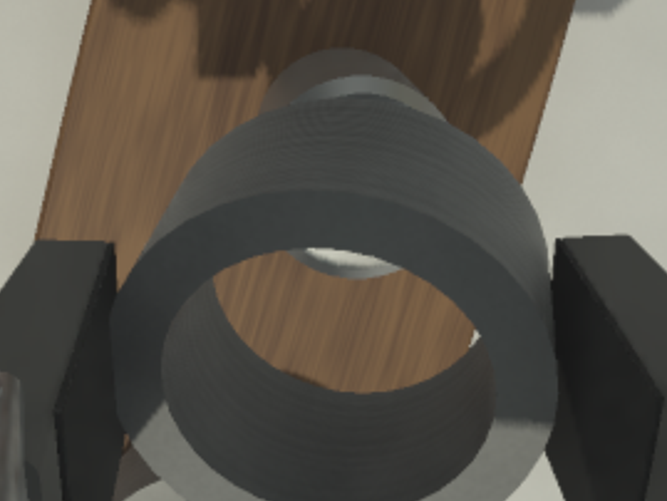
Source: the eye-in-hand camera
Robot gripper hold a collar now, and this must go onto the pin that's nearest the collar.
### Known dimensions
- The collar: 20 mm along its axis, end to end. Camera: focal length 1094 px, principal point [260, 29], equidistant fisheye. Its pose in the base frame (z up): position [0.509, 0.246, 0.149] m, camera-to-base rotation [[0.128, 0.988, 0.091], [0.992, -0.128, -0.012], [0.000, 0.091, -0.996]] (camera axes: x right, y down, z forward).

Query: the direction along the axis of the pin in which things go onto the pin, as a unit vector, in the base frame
[0.00, 0.00, -1.00]

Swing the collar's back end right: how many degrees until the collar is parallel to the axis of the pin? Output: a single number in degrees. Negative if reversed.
15

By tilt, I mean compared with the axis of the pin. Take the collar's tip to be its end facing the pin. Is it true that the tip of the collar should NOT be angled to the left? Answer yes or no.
no

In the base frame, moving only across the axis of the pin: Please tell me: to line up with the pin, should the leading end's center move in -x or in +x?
-x

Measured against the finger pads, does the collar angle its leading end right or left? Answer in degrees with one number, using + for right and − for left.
11

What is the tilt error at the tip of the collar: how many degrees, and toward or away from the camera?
9° toward the camera

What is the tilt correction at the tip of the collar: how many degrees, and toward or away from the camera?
9° away from the camera

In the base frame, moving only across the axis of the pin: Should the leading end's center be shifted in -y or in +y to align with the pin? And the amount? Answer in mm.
+y, 3.1 mm

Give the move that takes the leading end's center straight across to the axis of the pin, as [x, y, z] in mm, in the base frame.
[-6.0, 3.1, 0.0]

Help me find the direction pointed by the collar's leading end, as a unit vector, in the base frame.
[-0.20, 0.22, -0.95]

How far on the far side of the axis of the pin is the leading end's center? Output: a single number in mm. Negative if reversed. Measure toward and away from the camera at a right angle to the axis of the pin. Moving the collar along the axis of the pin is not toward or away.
5.3

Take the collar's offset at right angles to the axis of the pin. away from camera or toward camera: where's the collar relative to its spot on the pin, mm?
away from camera, 5.3 mm

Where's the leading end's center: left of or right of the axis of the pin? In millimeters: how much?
Left, 4.2 mm

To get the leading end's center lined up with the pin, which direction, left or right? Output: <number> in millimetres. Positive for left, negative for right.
-4.2
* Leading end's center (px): [352, 278]
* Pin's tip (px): [361, 182]
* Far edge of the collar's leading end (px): [409, 425]
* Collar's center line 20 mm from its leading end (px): [326, 391]
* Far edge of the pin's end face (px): [387, 264]
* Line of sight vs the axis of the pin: 14 degrees

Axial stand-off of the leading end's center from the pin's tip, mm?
Can't tell exactly from nearly end-on: probably 7 to 21 mm. A look from the side would settle it.
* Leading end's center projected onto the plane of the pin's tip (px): [341, 234]
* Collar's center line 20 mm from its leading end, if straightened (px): [371, 348]
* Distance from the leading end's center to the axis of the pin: 6.8 mm
